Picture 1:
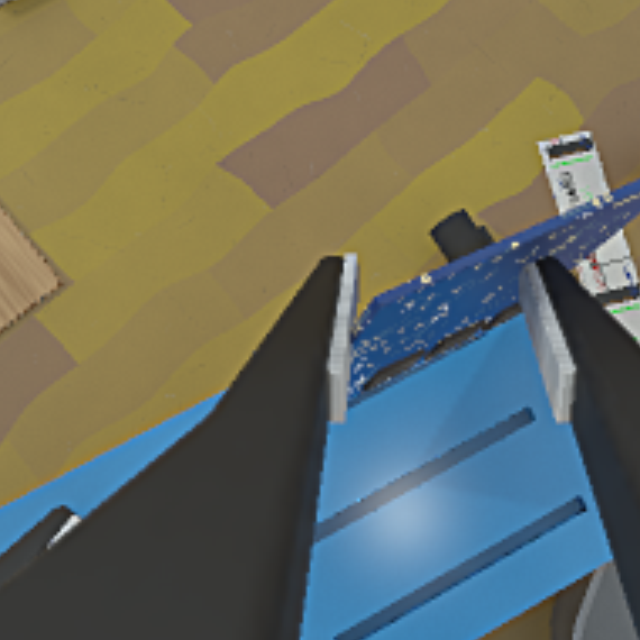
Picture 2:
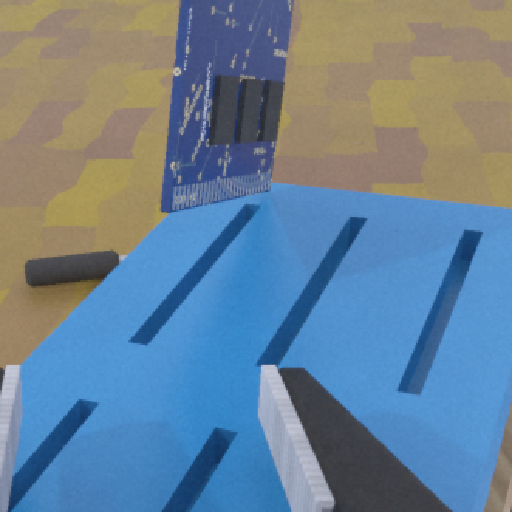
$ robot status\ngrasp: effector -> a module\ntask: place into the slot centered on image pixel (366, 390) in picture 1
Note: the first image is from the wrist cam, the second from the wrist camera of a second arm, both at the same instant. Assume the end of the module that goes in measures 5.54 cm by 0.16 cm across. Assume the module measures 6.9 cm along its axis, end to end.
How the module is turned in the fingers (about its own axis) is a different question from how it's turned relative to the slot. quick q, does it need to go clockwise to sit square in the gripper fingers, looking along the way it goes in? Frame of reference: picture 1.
yes

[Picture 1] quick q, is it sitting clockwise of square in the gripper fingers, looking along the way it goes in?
no

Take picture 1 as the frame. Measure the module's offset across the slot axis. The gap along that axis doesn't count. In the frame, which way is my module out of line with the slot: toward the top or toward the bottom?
top

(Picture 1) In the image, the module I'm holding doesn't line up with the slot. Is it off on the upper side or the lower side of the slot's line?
upper

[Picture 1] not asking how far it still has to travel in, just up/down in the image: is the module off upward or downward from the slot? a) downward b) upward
b

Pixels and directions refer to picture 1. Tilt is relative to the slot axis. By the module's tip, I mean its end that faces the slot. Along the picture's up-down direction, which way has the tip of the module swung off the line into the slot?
Downward

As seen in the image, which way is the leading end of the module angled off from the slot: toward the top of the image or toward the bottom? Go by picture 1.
bottom

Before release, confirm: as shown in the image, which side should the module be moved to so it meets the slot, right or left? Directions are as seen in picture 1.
Left

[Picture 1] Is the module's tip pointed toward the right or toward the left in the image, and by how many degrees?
Toward the left, 16°

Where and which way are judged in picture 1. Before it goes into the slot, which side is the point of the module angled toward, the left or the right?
It's angled toward the left.

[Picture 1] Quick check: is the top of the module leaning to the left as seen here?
No.
